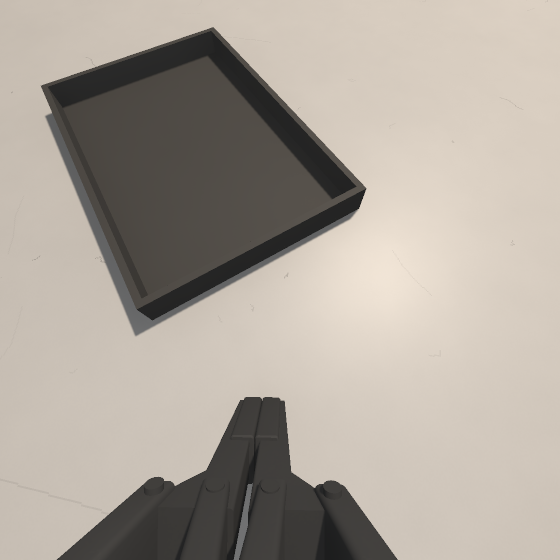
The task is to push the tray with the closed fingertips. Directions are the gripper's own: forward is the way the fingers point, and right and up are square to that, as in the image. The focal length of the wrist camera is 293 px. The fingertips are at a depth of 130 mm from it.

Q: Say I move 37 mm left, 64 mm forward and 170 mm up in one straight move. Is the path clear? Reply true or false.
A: false
